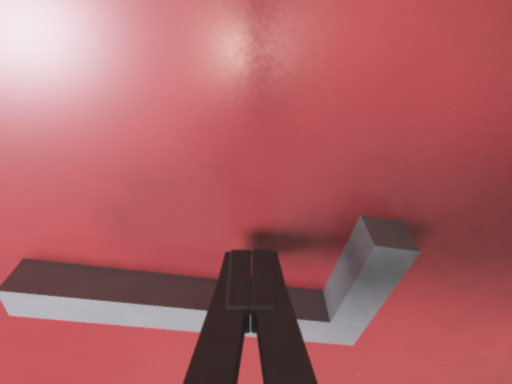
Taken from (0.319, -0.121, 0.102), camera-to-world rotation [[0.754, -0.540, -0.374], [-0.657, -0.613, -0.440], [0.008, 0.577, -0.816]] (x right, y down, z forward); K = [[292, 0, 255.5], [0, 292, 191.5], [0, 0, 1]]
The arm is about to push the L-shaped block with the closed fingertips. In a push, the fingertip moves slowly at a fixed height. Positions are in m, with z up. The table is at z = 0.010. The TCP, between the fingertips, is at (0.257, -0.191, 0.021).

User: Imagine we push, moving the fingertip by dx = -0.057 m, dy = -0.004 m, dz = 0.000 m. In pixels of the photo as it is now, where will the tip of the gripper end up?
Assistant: (169, 319)

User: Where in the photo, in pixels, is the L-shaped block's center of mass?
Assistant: (233, 297)

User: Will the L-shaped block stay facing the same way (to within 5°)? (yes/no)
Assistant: no

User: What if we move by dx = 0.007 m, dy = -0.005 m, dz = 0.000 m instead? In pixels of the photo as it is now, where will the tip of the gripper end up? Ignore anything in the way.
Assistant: (270, 261)

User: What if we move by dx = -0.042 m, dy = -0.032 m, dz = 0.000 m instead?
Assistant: (232, 331)

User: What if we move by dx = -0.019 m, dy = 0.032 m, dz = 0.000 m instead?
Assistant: (158, 243)

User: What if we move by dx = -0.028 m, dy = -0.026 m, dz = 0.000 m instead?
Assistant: (243, 315)
